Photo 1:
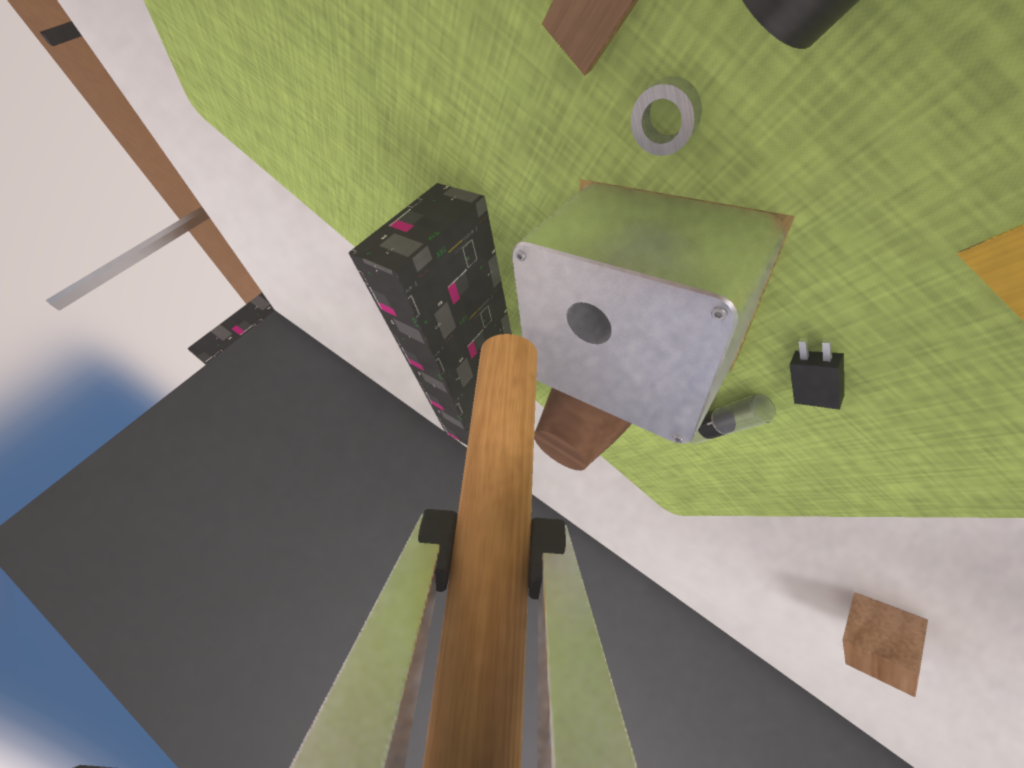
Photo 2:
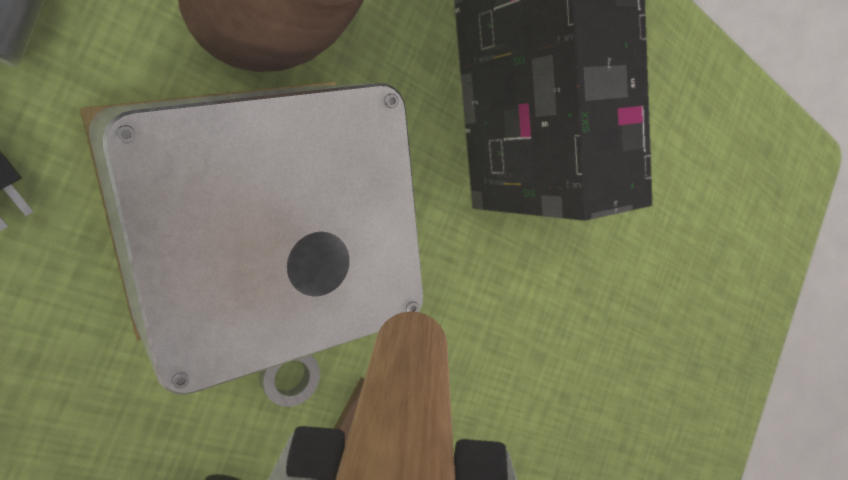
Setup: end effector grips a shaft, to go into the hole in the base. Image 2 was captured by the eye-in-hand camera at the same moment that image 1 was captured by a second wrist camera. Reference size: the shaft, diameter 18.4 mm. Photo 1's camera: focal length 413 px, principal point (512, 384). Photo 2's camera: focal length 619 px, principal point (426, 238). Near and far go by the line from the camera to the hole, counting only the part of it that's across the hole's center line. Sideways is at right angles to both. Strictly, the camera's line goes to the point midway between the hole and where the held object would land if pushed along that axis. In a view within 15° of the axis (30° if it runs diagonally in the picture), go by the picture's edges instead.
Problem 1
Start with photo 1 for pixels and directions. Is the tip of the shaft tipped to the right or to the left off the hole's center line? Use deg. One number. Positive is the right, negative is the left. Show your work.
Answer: Tip at (509, 353)
50 mm back along its center line: (495, 504)
If it were straight, that would be at (399, 467)
The difference has a component of 95.2 px to the right
At about 3.81 px/mm, that's 95.2 / 3.81 = 25.0 mm
Its rear end leans asin(25.0 / 50) = 30° that way, so its tip points to the left
Answer: -30

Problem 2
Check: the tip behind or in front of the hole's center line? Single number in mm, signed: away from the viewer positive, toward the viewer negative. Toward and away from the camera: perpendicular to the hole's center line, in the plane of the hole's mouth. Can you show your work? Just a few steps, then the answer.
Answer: Photo 1: tip at (509, 353), hole at (588, 323)
Photo 2: tip at (411, 346), hole at (319, 264)
Let g be the gap along the axis, d the offset away from photo 1's camera, and s the offset to the right in photo 1
s ≈ -14.0 mm
In photo 1 it looks 23.3 mm out along the axis: 0.74 g + 0.67 d + 0.04 s = 23.3
In photo 2 it looks 5.5 mm across the axis (down is positive): -0.98 d + 0.19 s = 5.5
Solving: g = 39.8 mm, d = -8.3 mm
Answer: -8.3
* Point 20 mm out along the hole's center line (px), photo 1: (561, 355)
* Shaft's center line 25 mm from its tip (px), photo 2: (407, 385)
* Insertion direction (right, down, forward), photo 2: [-0.52, -0.19, 0.83]
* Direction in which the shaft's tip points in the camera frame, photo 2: [0.01, -0.17, 0.99]
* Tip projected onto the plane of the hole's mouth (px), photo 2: (347, 302)
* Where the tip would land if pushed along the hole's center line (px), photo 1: (571, 287)

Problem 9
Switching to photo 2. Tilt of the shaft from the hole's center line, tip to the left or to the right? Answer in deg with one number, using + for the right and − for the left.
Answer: 32

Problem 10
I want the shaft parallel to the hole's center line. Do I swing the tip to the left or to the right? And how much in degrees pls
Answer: 32° left

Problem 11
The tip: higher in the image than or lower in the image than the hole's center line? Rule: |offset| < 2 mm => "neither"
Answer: Lower

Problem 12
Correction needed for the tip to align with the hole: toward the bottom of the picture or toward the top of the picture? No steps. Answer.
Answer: Up
